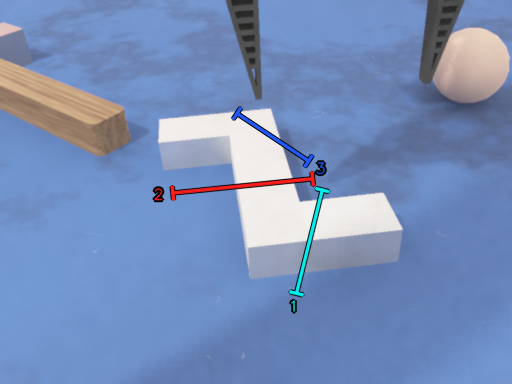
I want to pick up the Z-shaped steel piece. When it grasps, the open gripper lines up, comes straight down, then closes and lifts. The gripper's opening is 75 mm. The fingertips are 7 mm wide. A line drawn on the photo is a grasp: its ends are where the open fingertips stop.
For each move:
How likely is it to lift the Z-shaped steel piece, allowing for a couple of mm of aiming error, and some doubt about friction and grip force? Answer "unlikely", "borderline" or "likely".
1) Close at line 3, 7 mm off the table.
unlikely
